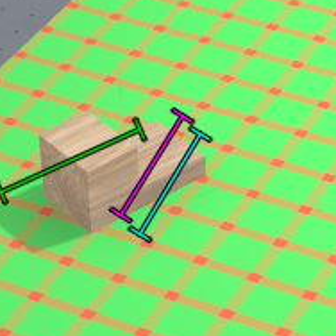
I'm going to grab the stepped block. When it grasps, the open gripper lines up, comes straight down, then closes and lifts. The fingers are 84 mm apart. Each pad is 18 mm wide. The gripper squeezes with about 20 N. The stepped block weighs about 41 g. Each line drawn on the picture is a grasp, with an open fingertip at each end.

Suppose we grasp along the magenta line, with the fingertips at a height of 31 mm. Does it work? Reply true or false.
false
